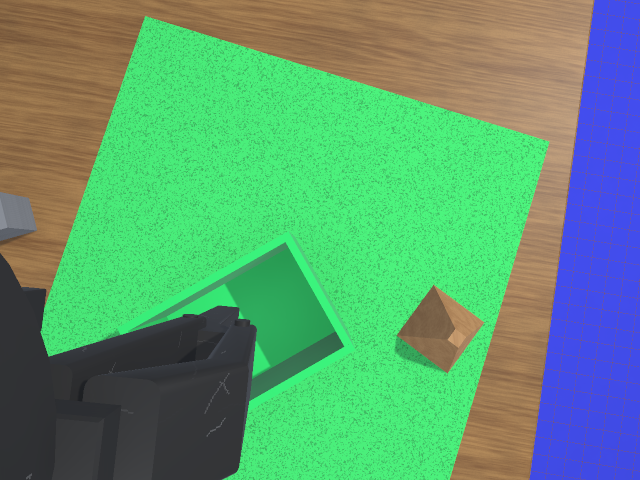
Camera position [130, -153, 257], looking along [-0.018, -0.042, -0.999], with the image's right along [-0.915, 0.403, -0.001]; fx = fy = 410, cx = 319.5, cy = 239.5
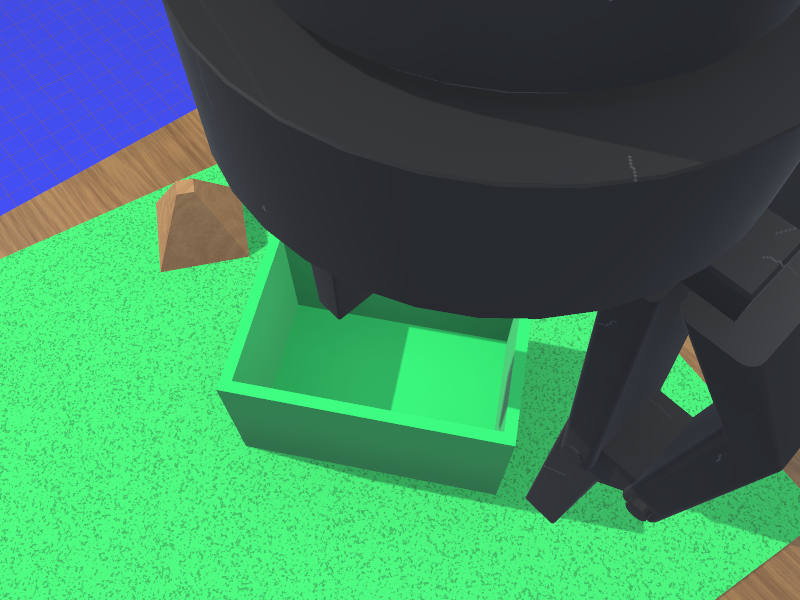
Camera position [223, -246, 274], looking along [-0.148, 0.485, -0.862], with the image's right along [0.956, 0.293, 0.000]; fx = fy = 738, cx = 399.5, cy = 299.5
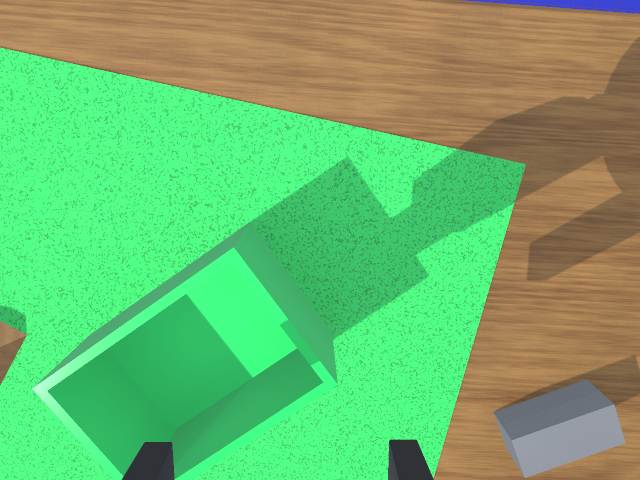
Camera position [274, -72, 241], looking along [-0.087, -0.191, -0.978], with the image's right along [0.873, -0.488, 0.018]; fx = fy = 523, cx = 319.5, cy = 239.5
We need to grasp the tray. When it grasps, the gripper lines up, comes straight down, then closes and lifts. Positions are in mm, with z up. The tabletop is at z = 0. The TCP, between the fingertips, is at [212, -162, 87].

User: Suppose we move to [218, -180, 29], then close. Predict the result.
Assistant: A finger hits the tray on the way in.

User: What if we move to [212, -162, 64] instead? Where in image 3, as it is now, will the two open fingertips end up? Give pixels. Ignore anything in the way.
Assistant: [189, 425] and [378, 424]

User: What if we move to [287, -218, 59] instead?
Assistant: [433, 444] and [613, 442]
